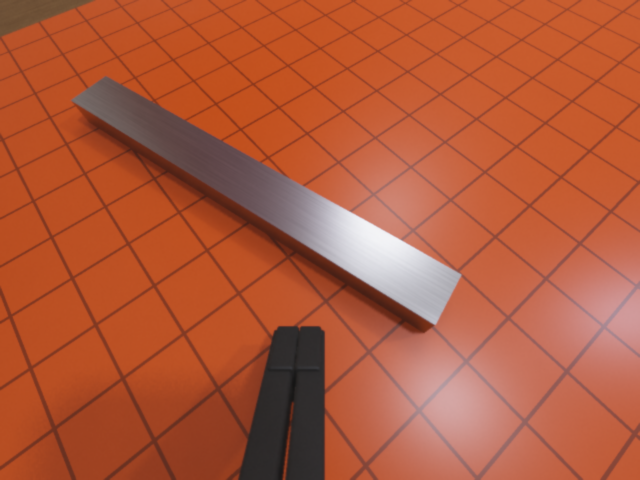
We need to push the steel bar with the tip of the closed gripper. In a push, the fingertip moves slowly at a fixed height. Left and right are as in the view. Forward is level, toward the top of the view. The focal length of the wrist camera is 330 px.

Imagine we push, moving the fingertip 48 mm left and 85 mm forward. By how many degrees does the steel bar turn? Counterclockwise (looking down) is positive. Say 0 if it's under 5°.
0

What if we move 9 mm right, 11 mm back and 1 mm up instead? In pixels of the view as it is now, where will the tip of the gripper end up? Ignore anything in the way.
(321, 371)

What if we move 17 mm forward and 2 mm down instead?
(301, 301)

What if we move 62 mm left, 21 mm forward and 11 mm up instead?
(141, 281)

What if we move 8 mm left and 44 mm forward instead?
(284, 241)
